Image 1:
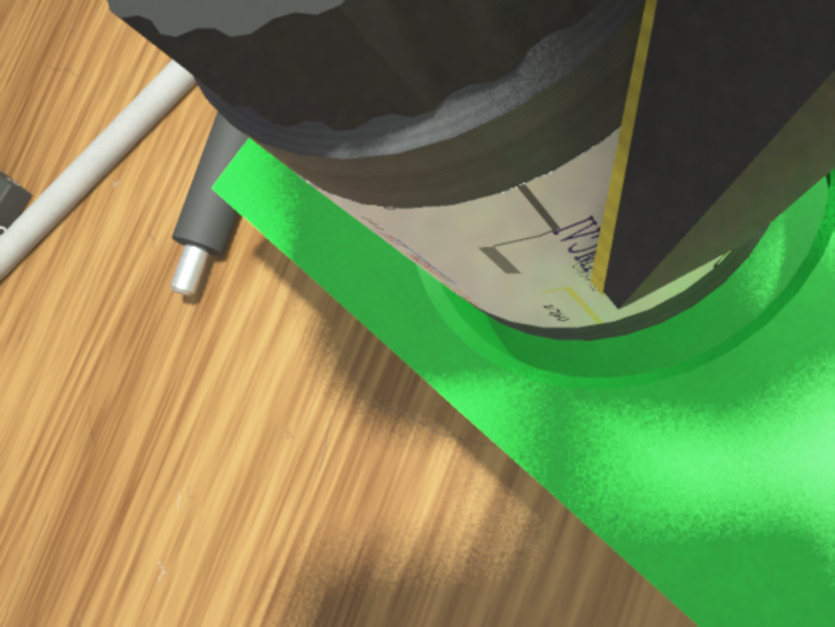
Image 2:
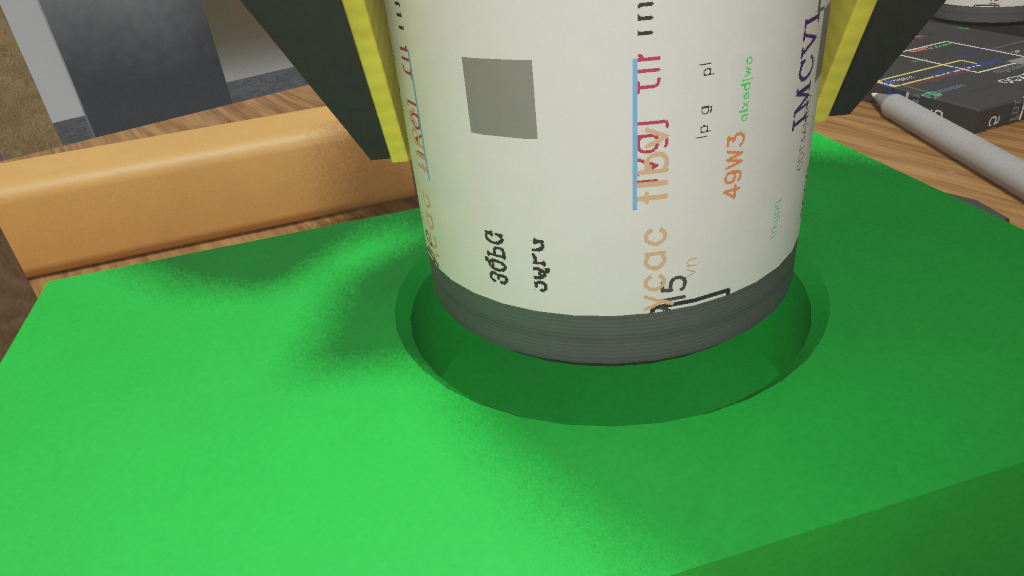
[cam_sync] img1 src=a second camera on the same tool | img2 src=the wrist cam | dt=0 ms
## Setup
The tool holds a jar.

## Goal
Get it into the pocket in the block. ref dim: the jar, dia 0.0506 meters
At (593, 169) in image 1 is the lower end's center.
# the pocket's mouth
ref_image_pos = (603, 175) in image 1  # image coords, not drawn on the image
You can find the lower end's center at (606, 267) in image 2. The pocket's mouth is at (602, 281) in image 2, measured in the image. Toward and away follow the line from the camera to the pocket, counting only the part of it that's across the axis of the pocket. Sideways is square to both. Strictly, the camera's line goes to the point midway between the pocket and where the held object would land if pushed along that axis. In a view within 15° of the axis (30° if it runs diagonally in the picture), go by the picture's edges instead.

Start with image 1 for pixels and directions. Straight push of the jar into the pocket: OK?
Yes. It's lined up and straight, so guide it straight in.
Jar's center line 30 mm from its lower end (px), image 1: (520, 49)
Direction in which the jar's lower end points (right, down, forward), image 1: [0.45, 0.28, 0.85]
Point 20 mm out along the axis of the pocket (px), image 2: (599, 152)
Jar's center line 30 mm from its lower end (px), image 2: (601, 58)
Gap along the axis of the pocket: 2.0 mm
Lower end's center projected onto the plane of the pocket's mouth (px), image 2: (606, 278)
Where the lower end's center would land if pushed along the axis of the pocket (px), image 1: (596, 175)

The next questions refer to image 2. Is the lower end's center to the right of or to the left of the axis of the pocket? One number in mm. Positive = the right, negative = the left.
0.6
